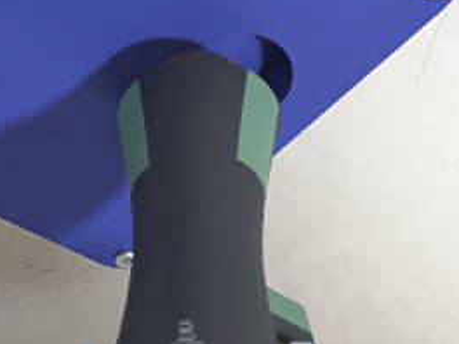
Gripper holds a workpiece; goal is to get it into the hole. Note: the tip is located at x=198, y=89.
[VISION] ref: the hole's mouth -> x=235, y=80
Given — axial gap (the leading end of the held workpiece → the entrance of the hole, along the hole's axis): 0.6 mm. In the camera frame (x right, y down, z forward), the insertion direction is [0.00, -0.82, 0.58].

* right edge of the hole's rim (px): x=293, y=73
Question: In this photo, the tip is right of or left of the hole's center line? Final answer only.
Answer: left
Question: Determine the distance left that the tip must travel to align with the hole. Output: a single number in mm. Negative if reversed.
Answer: -7
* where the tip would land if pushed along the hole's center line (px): x=198, y=87
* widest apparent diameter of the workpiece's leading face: 95 px
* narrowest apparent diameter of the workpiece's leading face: 74 px
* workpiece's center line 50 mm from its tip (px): x=196, y=314
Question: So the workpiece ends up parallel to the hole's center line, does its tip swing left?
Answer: yes
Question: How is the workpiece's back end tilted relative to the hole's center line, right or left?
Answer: left
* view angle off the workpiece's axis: 40°
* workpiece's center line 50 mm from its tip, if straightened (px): x=213, y=314
